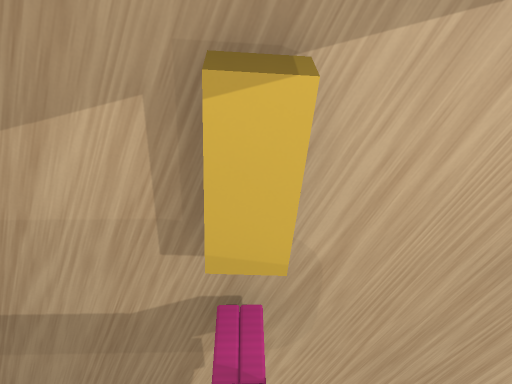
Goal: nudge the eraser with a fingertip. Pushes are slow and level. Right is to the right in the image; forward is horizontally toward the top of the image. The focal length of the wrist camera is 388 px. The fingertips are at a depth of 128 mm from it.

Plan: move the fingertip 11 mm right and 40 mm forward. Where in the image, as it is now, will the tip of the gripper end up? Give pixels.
(277, 228)

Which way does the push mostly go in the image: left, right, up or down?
up

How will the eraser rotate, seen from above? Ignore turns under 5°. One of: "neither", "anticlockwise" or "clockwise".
anticlockwise
